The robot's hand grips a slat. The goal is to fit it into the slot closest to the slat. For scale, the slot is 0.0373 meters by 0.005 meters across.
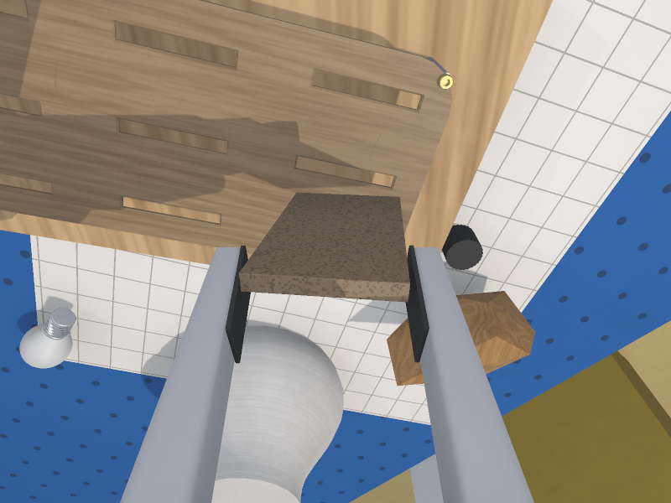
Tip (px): (347, 200)
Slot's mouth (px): (345, 173)
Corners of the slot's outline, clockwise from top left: (297, 156), (395, 177), (391, 188), (295, 169)
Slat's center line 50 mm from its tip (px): (332, 254)
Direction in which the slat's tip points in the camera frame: [0.11, -0.39, 0.92]
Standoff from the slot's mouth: 12.5 mm
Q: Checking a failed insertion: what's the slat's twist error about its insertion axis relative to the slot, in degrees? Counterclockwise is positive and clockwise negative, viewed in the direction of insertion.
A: 13°
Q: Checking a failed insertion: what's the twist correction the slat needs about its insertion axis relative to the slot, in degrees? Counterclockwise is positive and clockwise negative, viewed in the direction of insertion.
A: -13°
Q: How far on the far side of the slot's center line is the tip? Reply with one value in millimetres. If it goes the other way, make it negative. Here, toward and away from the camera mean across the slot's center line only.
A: 4.9
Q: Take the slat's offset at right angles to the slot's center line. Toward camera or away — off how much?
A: 4.9 mm away from the camera.
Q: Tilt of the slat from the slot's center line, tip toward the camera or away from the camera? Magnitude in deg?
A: Away, 13 degrees
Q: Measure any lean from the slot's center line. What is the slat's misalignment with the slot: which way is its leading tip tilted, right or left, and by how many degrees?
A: Right, 6 degrees
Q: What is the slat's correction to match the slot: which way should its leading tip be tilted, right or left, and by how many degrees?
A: Left, 6 degrees
